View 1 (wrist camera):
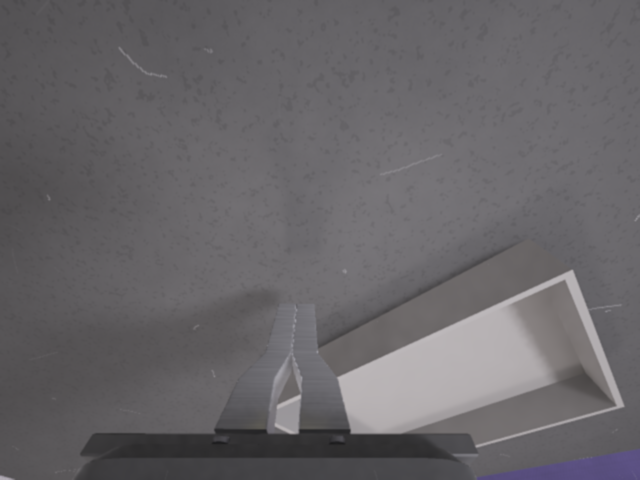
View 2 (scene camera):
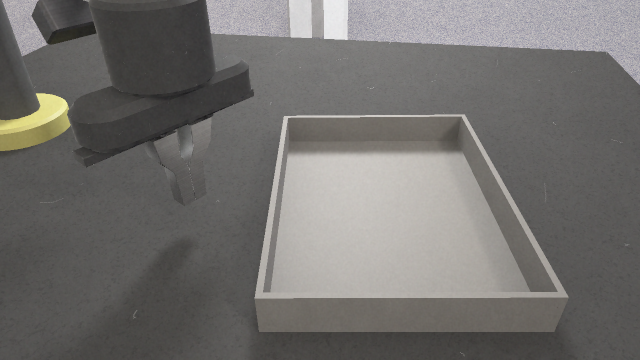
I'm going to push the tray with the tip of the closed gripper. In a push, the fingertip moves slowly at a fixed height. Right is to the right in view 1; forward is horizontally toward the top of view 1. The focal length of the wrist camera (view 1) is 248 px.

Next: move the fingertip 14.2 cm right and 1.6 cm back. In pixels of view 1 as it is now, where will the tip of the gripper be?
(544, 331)

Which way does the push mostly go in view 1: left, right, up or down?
right

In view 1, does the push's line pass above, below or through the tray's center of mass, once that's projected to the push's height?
Above it

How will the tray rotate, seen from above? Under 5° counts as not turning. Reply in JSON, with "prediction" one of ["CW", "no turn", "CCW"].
{"prediction": "CW"}

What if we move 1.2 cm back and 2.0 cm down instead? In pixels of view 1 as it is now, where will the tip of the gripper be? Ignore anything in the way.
(300, 301)

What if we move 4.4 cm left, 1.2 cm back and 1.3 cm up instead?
(212, 347)

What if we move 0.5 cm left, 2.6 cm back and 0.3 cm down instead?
(290, 339)

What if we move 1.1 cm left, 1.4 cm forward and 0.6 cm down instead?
(275, 285)

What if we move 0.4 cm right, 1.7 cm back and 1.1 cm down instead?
(305, 316)

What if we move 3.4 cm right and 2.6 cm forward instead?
(365, 274)

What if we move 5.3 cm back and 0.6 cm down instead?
(301, 361)
